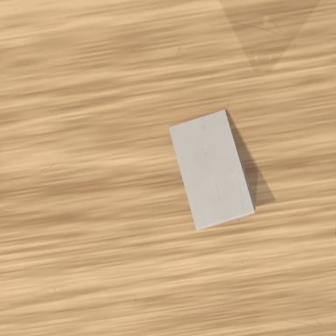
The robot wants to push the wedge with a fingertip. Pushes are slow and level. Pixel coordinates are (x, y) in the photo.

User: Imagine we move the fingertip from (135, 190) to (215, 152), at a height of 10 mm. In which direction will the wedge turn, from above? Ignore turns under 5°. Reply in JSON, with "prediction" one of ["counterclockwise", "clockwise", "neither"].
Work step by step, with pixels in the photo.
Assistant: In the photo, it goes mostly right.
The center of mass is at (216, 181).
The push's line passes above the center of mass.
Pushing right, above the center of mass, turns it clockwise.
Answer: {"prediction": "clockwise"}
